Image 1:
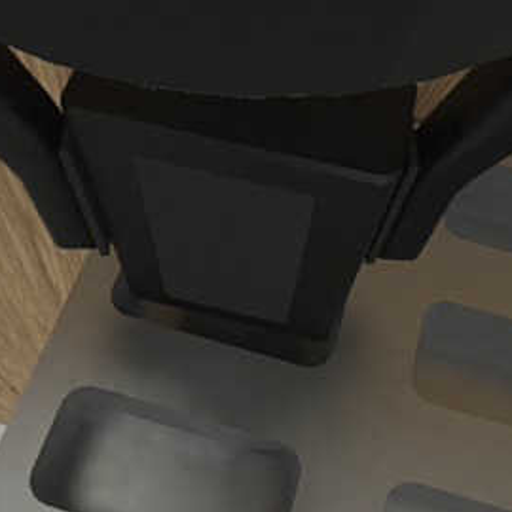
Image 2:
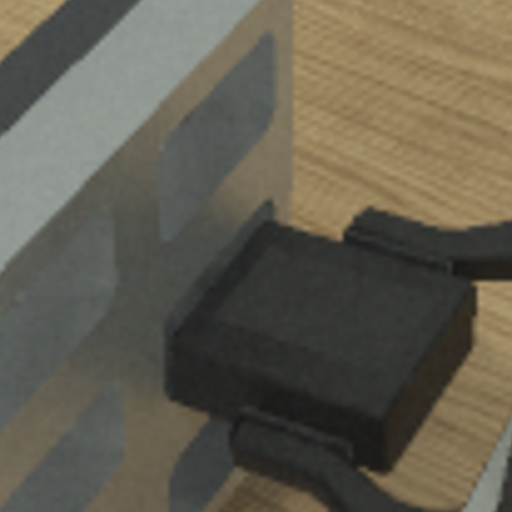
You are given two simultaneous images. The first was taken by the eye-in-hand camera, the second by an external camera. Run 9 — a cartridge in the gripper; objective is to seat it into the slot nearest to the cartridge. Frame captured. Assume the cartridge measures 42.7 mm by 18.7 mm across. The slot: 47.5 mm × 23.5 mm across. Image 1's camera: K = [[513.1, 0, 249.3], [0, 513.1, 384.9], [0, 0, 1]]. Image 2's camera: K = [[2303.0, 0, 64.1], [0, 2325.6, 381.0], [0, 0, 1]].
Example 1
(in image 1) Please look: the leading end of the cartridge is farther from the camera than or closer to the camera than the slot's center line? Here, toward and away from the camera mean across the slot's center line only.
Farther
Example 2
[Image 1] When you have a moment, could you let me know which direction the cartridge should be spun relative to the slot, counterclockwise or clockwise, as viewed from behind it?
Clockwise
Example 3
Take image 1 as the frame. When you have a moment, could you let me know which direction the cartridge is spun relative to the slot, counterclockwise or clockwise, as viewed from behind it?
Counterclockwise
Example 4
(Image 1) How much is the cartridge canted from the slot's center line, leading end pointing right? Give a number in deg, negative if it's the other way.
0
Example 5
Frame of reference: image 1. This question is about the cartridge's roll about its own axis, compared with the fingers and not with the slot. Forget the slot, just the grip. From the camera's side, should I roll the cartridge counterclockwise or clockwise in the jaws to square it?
counterclockwise
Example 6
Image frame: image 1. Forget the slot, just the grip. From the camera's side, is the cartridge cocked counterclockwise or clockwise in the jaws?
clockwise
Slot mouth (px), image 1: [230, 291]
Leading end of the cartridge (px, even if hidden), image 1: [237, 282]
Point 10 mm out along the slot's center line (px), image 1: [230, 265]
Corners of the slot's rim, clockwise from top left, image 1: [143, 217], [353, 275], [327, 373], [102, 308]
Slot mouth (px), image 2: [221, 297]
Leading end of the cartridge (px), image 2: [220, 309]
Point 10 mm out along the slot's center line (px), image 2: [265, 312]
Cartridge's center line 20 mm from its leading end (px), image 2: [309, 338]
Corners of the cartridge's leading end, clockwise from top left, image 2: [266, 217], [268, 281], [173, 403], [169, 339]
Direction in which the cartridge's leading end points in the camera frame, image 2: [-0.85, -0.30, 0.42]
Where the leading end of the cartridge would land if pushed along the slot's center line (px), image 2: [219, 308]
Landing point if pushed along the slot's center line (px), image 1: [237, 283]
